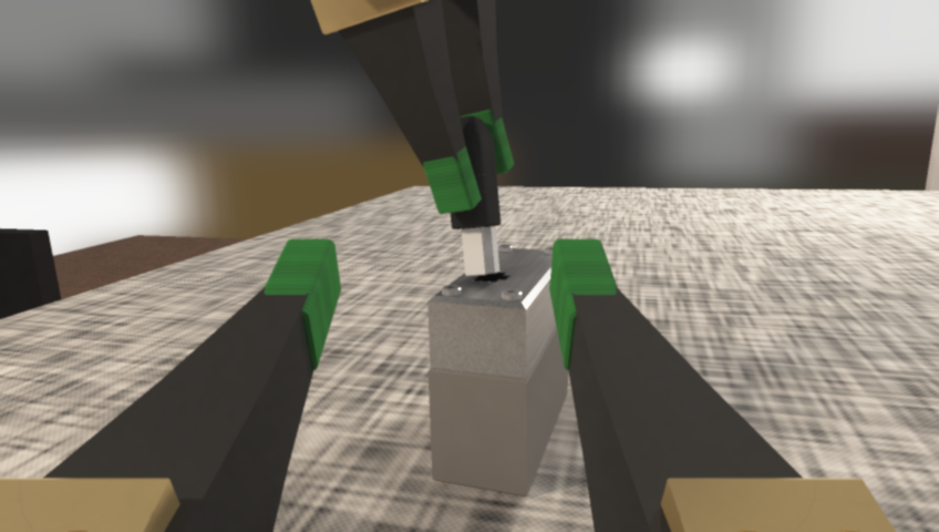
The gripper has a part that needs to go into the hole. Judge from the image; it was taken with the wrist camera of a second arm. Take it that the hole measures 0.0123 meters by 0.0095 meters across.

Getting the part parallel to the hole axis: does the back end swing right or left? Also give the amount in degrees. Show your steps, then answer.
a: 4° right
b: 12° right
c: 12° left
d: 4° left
Leading end at [481, 273]
30 mm back along its center line: [472, 180]
If it were straight, that would be at [479, 180]
The difference has a component of 7.4 px left
At about 3.16 px/mm, that's 7.4 / 3.16 = 2.3 mm
Its back end leans asin(2.3 / 30) = 4° that way, so its leading end points right
Answer: a
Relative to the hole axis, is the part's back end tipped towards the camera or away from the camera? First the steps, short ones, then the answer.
If it were straight, the part would be seen about 76° from end-on
It's seen about 87° from end-on
Its back end leans 87 - 76 = 11° away from the camera, so its leading end points towards the camera
Answer: away
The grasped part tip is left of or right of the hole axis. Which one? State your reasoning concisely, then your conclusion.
Leading end at [481, 273], hole at [490, 276]
Gap along the axis ≈ 1.4 mm
Pushed straight in, it lands at [481, 278]
Its miss has a component of 9.0 px left
Scale that way ≈ 3.08 px/mm
Offset = 9.0 / 3.08 = 2.9 mm
Answer: left
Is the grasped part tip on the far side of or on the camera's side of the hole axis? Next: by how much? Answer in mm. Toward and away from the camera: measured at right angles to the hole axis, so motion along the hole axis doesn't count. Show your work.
Leading end at [481, 273], hole at [490, 276]
Gap along the axis ≈ 1.4 mm
Pushed straight in, it lands at [481, 278]
Its miss has a component of 1.3 px towards the camera
Scale that way ≈ 0.79 px/mm
Offset = 1.3 / 0.79 = 1.6 mm
Answer: 1.6 mm to the camera's side
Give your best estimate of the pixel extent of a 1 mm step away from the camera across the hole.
0.8
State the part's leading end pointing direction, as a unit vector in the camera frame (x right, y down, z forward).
[0.09, 0.99, 0.04]
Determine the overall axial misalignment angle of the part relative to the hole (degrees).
12
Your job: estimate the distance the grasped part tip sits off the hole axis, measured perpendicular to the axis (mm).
3.3
